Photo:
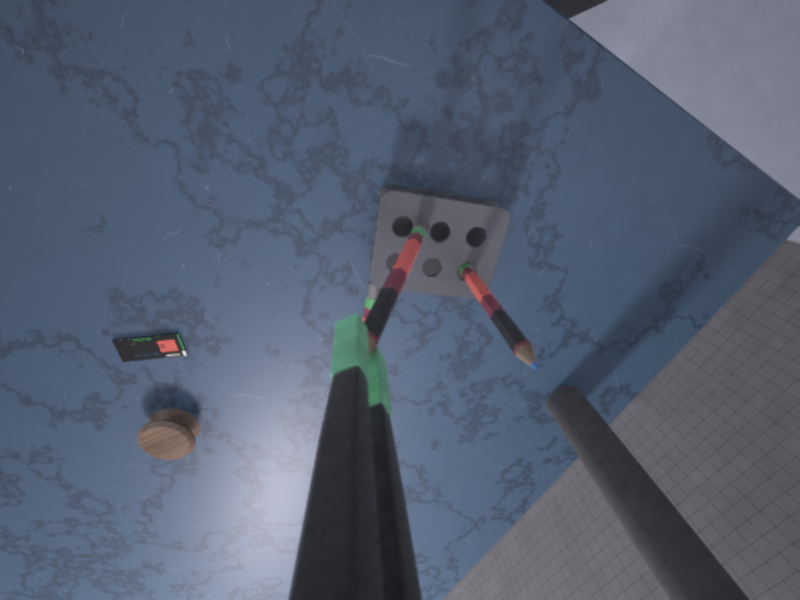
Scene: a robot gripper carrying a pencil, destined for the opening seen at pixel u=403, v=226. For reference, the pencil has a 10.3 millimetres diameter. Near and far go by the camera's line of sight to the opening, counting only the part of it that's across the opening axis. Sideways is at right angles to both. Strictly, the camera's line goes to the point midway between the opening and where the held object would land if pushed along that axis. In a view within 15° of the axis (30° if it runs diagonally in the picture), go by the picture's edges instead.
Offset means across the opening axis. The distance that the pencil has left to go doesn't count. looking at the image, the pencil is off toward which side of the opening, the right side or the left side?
the right side

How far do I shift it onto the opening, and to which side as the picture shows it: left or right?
12.9 mm to the left

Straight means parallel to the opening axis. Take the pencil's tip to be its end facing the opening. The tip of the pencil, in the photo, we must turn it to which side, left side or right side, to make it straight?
left

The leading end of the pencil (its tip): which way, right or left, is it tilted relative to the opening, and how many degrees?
Right, 21°

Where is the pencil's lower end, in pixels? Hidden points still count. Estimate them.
(422, 225)

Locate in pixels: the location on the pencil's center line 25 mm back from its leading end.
(415, 239)

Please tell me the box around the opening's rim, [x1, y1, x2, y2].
[392, 216, 413, 237]

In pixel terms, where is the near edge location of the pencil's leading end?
(420, 219)

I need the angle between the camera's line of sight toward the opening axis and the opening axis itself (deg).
17

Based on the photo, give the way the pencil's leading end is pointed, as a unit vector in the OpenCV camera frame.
[0.24, -0.55, 0.80]

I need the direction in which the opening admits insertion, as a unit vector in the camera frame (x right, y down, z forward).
[-0.11, -0.45, 0.89]

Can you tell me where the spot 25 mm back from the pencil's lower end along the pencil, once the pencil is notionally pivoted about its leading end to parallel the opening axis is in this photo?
(429, 235)

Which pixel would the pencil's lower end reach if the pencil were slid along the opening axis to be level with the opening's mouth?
(422, 224)
